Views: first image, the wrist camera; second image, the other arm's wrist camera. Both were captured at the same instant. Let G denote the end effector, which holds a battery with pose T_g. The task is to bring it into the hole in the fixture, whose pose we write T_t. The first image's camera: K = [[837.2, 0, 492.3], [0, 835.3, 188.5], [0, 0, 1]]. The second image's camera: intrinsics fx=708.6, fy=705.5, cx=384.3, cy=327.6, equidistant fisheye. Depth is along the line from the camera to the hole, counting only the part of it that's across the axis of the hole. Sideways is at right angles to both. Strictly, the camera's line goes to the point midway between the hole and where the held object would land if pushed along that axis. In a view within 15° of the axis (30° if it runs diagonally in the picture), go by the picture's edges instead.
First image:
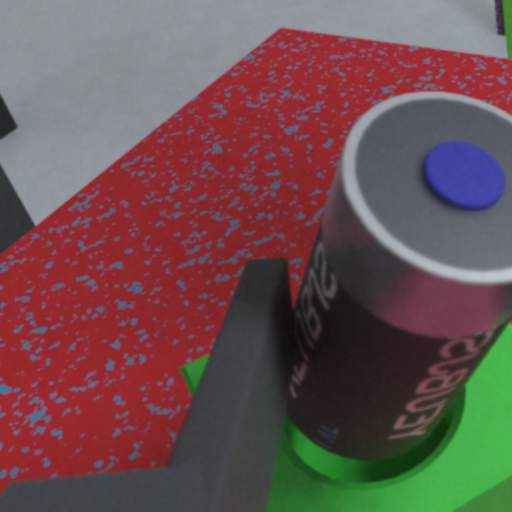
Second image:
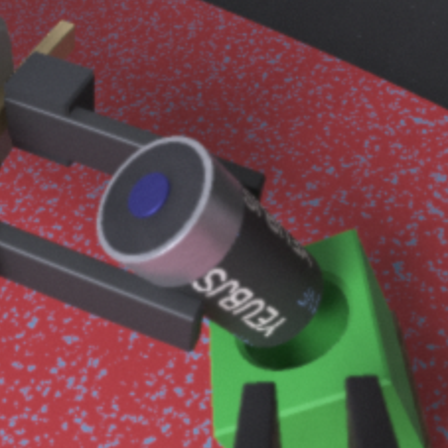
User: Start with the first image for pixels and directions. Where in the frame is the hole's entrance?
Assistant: (368, 392)

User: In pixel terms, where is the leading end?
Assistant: (364, 375)

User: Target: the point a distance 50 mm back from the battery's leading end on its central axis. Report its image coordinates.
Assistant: (440, 224)

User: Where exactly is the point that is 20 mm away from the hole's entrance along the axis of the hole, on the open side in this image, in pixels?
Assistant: (361, 344)

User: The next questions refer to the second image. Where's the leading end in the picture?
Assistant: (273, 294)

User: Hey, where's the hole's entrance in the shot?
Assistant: (292, 317)

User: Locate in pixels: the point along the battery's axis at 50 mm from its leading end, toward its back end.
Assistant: (177, 217)

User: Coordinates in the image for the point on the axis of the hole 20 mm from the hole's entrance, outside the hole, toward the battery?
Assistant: (267, 275)

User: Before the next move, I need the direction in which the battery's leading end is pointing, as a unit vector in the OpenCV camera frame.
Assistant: [0.33, 0.33, 0.88]

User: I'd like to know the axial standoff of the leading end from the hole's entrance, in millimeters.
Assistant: 11.2 mm

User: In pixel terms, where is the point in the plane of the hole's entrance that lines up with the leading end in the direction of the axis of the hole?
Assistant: (286, 317)

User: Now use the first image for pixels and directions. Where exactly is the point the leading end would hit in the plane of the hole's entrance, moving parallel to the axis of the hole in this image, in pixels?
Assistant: (368, 401)

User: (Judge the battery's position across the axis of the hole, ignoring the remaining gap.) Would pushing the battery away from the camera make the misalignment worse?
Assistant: No

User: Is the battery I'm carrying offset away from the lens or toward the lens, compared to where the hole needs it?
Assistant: It's offset toward the lens.

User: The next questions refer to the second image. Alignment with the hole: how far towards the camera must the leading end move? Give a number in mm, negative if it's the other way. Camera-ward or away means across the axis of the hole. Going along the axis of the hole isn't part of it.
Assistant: +1.3

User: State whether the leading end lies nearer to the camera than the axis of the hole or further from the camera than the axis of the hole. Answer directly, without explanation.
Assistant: Further
